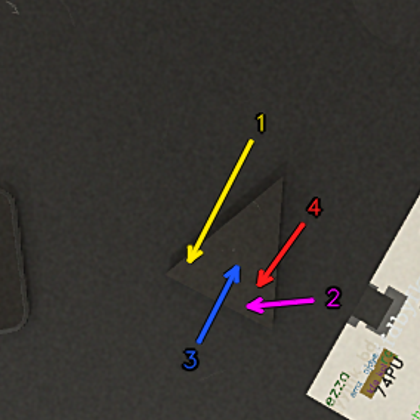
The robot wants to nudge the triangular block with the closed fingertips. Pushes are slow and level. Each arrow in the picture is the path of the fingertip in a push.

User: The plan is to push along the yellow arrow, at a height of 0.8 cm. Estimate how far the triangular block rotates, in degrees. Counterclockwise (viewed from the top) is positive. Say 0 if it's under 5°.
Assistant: 13
